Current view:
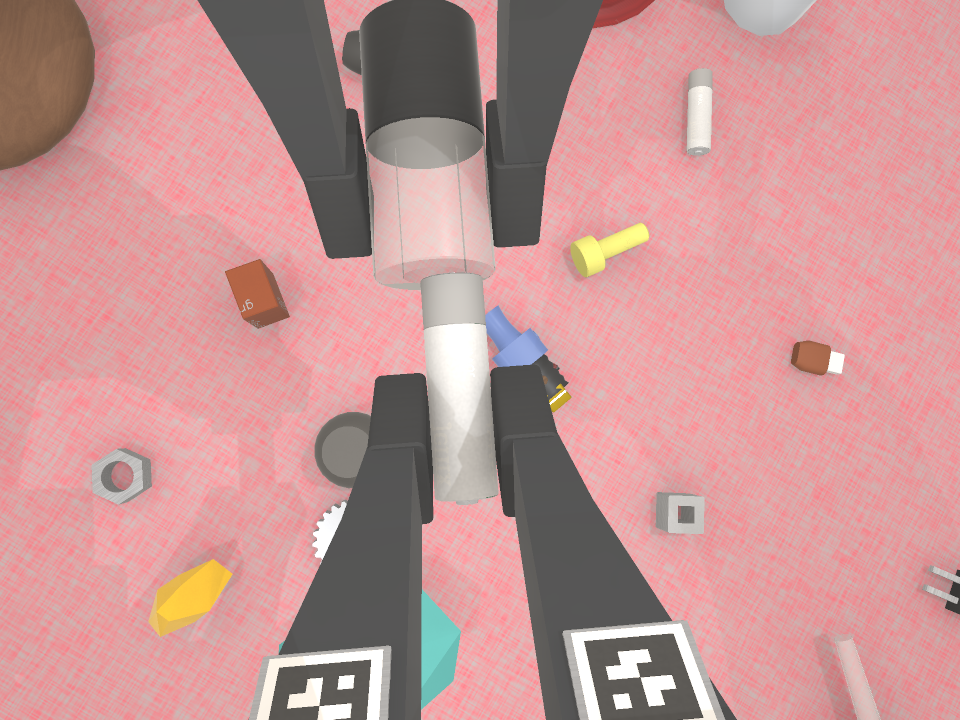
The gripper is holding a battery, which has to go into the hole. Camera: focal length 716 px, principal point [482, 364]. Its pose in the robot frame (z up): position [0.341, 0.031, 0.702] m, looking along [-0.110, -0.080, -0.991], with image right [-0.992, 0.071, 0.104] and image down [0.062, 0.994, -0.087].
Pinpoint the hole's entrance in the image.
[435, 275]
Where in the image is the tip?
[451, 278]
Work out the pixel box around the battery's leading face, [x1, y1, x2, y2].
[420, 271, 482, 284]
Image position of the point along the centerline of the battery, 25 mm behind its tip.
[459, 386]
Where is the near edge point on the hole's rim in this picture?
[434, 266]
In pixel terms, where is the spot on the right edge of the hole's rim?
[466, 273]
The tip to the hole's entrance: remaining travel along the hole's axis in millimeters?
1.0 mm
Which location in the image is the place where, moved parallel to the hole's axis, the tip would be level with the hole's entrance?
[451, 274]
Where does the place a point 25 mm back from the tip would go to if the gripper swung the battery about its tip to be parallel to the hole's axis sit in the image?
[459, 386]
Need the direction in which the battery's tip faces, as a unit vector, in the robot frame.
[0.00, -1.00, 0.00]
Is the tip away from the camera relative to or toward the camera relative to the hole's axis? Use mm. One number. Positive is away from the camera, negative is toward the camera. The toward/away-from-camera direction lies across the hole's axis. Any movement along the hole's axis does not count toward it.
-0.2
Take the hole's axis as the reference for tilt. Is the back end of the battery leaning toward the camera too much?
No
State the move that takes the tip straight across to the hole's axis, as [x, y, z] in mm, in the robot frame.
[3.7, 0.0, -0.4]
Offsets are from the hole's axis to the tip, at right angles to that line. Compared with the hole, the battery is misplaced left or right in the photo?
Right
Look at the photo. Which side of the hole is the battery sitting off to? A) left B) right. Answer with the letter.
B
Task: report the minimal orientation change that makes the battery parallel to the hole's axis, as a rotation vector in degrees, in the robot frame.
[3, 0, 0]
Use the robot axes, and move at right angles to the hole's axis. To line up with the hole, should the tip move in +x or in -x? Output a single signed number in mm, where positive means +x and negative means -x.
+3.7
